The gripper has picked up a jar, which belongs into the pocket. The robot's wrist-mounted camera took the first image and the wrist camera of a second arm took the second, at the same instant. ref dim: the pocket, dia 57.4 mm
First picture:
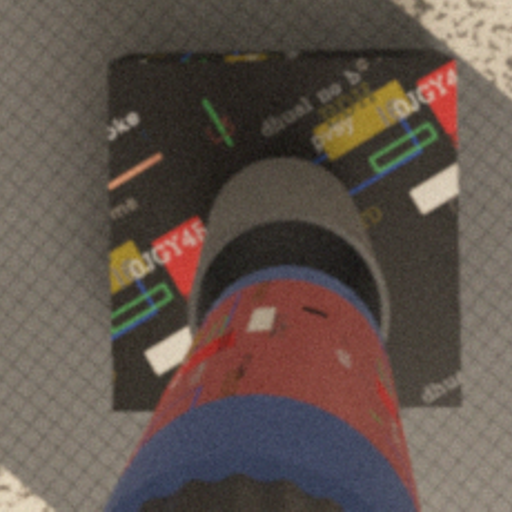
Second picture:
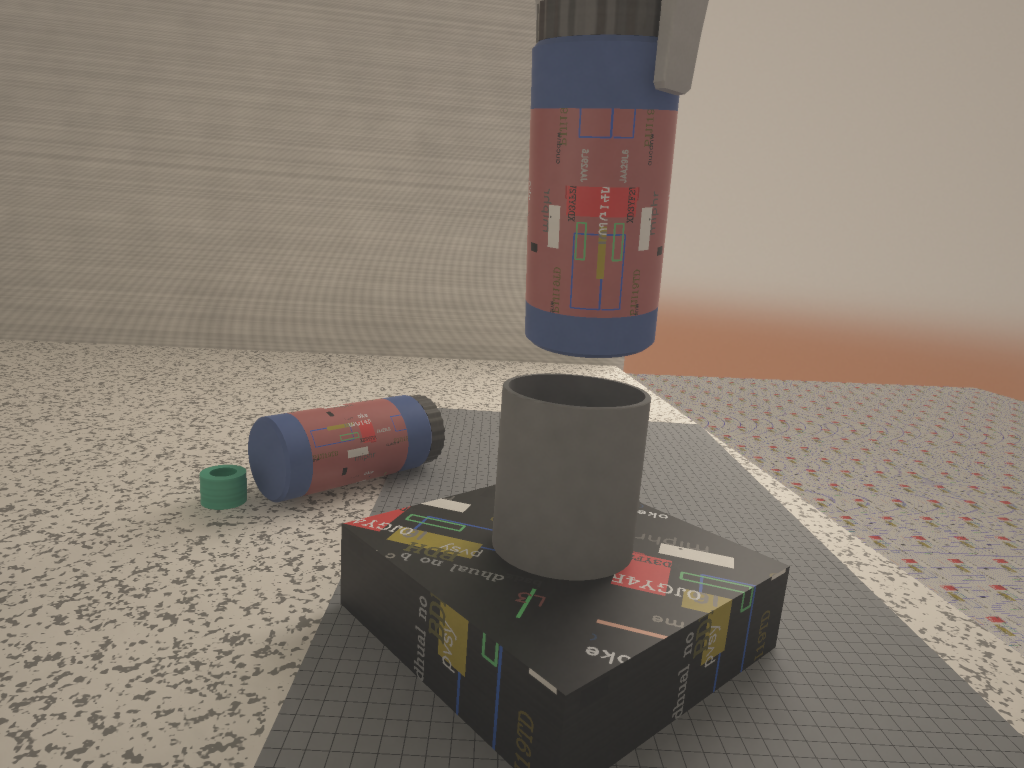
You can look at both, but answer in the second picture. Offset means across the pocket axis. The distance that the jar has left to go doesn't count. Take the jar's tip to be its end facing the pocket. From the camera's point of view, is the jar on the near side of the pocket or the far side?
The far side.
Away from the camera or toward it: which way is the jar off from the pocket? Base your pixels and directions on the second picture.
away
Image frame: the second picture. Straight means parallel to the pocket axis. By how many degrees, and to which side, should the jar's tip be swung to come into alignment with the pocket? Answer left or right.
1.9 degrees, left
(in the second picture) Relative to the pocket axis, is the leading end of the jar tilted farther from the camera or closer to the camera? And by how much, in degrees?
Farther, 8.8°
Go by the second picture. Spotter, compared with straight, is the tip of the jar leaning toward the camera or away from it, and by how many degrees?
Away from the camera, 8.8°
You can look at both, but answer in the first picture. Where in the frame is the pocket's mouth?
[288, 313]
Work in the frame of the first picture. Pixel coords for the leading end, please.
[290, 365]
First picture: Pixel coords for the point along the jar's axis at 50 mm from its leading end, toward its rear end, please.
[278, 455]
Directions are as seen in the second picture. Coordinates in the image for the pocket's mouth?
[576, 389]
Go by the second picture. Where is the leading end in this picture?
[588, 338]
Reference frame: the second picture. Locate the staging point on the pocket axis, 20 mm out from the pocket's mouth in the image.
[580, 342]
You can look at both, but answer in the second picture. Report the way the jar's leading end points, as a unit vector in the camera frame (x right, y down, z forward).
[-0.02, 0.93, 0.36]
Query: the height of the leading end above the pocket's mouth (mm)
21 mm
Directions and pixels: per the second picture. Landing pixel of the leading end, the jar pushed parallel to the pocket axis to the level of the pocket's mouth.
[584, 388]
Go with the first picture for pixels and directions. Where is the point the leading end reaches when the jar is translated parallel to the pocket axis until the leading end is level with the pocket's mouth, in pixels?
[288, 329]
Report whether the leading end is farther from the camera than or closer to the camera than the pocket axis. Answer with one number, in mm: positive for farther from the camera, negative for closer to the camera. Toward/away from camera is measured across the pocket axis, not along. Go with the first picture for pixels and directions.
+5
